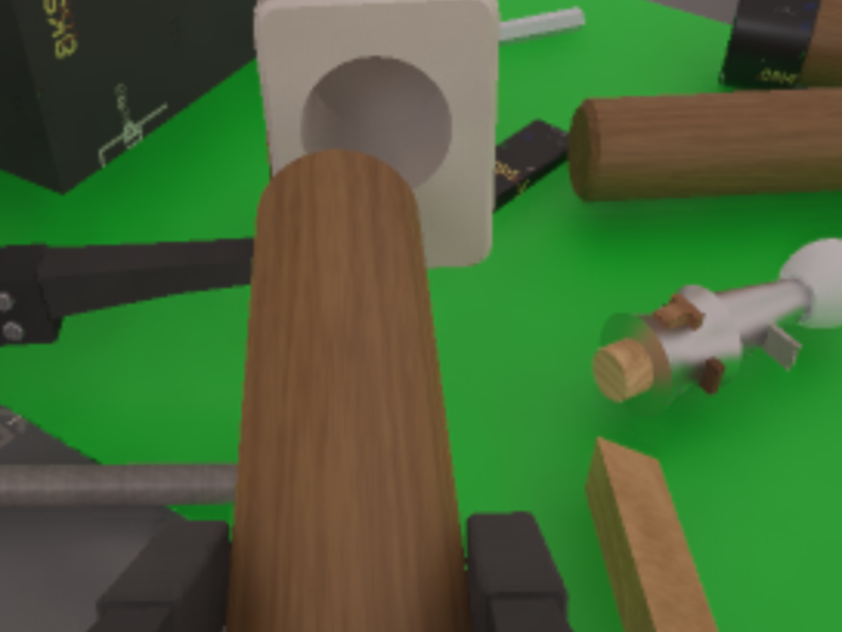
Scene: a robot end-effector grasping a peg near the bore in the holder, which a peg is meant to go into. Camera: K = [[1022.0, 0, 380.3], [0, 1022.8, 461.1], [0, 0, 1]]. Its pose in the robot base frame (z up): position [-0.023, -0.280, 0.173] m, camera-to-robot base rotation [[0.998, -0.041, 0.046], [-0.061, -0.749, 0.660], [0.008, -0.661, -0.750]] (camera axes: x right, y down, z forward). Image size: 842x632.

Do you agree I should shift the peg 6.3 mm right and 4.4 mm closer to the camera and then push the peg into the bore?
No. Swing the peg's tail end 2.5 deg left, pivoting on its tip. Then make that move, and push it straight in.
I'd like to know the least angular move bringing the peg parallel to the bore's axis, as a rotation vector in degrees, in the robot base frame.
[0, 0, -3]
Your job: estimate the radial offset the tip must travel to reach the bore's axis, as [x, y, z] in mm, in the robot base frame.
[6.5, -0.1, 4.2]
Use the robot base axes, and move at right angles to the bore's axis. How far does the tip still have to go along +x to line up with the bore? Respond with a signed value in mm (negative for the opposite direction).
6.5
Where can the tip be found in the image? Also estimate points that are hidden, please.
(338, 218)
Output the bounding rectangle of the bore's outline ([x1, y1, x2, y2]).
[300, 56, 451, 198]
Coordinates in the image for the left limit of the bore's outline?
(300, 128)
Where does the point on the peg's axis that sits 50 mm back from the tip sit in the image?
(343, 416)
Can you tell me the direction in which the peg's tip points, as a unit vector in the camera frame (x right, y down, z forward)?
[-0.05, -0.71, 0.70]
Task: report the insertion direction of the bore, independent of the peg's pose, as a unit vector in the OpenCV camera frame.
[0.00, -0.71, 0.70]
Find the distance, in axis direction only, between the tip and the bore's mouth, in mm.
22.8 mm
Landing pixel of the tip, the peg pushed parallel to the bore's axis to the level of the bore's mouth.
(341, 151)
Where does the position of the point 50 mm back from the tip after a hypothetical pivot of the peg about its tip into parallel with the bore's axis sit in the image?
(327, 416)
